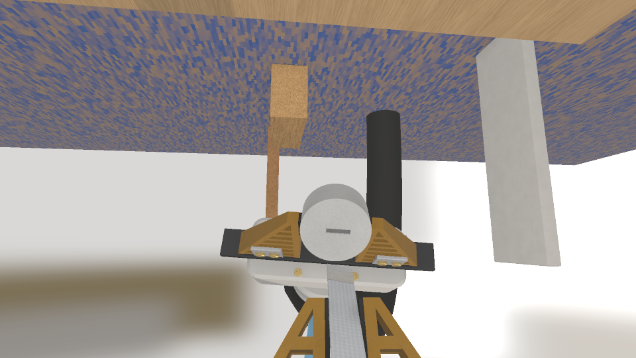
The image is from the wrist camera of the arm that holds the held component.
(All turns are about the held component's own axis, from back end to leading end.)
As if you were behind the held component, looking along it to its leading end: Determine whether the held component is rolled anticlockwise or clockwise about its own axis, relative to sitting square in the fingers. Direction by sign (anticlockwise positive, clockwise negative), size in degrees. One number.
-12
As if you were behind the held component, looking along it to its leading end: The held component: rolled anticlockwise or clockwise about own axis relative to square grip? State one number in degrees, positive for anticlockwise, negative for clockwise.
-12
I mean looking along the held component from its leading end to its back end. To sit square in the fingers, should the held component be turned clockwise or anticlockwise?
Clockwise
